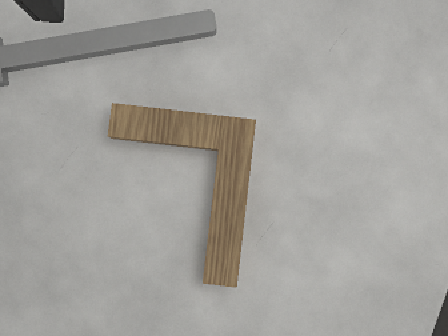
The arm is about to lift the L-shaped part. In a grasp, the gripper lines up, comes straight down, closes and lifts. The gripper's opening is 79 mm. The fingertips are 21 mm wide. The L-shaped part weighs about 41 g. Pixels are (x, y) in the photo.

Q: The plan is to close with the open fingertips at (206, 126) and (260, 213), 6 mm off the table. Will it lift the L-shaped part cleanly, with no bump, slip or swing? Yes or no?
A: No
